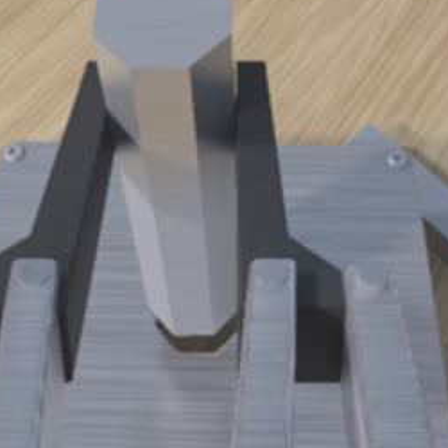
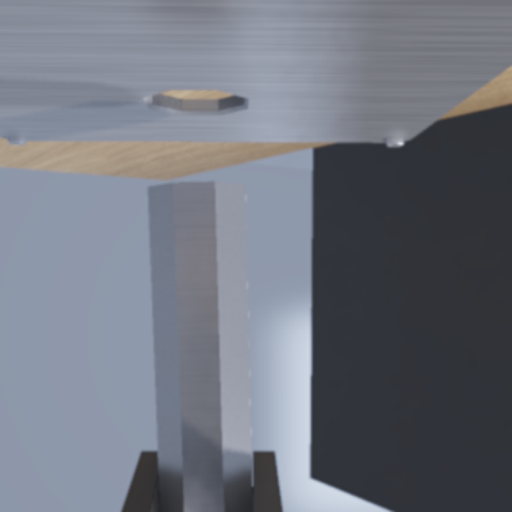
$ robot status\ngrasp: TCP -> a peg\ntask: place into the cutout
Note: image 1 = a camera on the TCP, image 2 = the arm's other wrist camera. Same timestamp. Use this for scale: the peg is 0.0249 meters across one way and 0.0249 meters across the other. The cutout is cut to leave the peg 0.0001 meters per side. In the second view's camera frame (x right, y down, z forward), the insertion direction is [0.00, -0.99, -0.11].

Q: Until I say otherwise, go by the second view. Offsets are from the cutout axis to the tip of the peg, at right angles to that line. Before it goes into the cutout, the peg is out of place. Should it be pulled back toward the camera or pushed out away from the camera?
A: Pushed out
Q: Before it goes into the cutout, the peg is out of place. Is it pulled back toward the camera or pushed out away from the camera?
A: Pulled back
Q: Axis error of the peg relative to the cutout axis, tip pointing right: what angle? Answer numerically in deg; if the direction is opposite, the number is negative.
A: -1
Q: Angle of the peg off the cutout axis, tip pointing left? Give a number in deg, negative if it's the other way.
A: 1
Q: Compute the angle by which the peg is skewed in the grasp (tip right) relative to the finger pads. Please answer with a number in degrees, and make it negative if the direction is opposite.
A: -1
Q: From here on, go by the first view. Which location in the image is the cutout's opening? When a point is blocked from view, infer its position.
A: (199, 306)
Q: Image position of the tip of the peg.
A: (195, 287)
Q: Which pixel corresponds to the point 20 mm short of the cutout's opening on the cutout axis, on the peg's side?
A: (197, 276)
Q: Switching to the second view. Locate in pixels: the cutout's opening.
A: (197, 103)
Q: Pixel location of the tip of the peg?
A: (197, 187)
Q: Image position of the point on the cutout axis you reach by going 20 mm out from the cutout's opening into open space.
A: (198, 180)
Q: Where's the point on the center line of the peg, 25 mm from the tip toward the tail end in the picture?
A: (200, 283)
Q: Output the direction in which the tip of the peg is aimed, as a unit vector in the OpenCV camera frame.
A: [-0.02, -0.99, -0.11]
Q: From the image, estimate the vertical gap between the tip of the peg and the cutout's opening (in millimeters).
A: 22.4
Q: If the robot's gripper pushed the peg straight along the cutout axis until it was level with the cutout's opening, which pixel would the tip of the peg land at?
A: (197, 99)
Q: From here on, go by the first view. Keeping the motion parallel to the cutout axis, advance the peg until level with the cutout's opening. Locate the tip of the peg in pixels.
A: (197, 320)
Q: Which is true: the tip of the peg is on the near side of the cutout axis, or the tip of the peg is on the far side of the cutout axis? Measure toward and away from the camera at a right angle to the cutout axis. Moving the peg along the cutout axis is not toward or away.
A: near side
